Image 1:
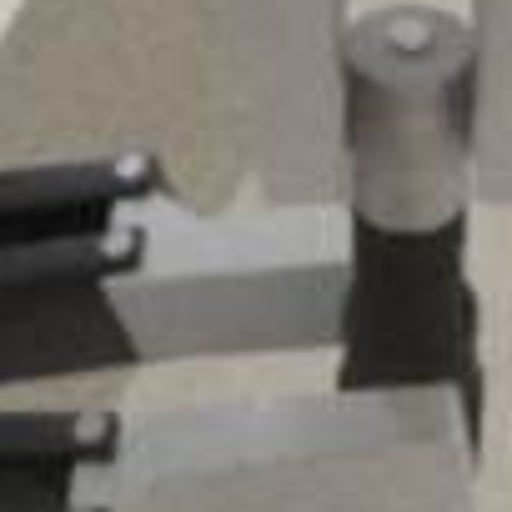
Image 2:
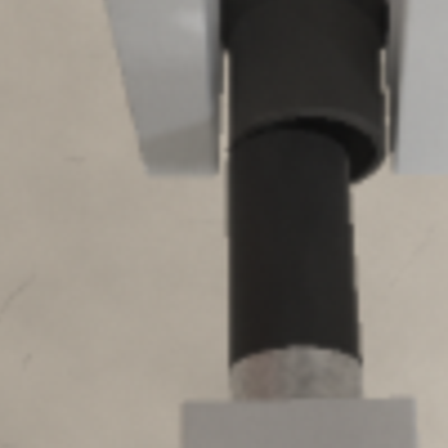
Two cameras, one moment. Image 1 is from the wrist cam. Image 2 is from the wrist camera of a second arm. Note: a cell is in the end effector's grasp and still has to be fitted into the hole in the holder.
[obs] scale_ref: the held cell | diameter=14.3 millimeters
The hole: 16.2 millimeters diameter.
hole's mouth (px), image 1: [410, 309]
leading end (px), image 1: [408, 320]
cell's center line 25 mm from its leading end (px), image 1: [408, 196]
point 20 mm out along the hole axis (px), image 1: [409, 215]
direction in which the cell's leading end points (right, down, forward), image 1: [-0.02, 0.61, 0.79]
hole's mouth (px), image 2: [307, 155]
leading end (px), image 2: [287, 160]
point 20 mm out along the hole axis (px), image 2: [311, 308]
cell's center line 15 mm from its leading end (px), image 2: [291, 275]
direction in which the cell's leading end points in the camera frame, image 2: [-0.04, -0.87, 0.48]
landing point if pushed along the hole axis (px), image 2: [287, 154]
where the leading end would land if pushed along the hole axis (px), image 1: [408, 323]
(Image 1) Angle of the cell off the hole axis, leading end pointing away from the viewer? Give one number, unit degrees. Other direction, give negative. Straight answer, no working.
-1.1
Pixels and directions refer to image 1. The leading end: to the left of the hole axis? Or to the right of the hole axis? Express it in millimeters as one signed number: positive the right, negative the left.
-0.3
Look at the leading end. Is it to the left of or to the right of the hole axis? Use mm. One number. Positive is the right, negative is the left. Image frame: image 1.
-0.3
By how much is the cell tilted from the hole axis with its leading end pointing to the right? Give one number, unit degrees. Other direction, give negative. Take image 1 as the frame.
-0.5
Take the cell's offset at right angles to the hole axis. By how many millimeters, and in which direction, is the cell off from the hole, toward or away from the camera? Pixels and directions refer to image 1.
2.4 mm toward the camera
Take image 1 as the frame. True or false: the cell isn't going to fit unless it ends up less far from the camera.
False
